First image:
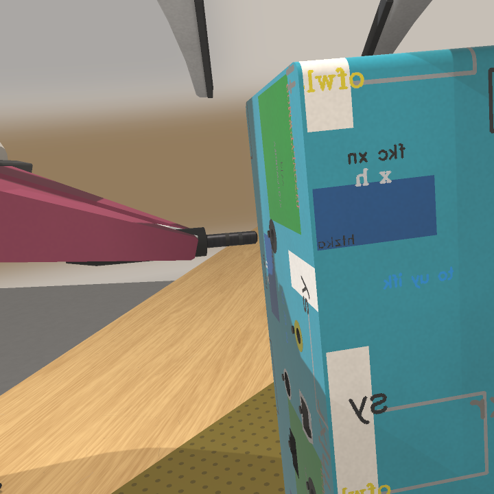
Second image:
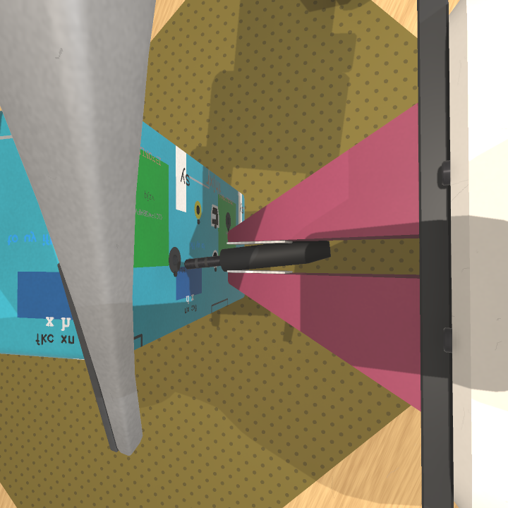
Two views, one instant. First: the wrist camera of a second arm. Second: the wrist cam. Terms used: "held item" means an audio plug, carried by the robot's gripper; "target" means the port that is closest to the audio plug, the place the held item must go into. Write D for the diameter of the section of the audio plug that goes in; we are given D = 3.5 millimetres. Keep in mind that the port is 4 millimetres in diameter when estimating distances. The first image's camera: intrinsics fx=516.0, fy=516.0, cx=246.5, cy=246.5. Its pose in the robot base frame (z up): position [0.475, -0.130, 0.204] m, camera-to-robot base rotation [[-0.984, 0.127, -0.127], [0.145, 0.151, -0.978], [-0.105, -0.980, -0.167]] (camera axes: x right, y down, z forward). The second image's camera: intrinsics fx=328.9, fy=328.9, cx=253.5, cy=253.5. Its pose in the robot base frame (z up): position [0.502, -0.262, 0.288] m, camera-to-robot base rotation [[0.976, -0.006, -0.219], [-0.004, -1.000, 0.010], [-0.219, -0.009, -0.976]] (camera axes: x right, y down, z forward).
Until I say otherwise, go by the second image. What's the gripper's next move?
Tilt the audio plug's back end 6 degrees down in the image and 3 degrees farther from the camera, pivoting on its leading end. Move the audio plug 1.5 mm up in the image. Then guide it straight in.
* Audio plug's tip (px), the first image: (256, 237)
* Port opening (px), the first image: (272, 236)
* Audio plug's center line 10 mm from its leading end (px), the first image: (219, 240)
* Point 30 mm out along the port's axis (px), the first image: (159, 250)
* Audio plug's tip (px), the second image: (186, 264)
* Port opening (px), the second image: (174, 260)
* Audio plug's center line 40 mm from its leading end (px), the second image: (302, 251)
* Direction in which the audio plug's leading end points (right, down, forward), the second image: [-0.96, 0.11, 0.27]
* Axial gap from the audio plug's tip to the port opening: 4.2 mm
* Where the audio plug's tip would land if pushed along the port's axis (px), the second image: (174, 264)
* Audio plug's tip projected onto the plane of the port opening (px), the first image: (271, 235)

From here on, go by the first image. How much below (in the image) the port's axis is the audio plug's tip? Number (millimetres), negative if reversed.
-0.3

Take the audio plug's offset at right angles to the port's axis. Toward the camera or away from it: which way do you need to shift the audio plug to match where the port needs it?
Toward
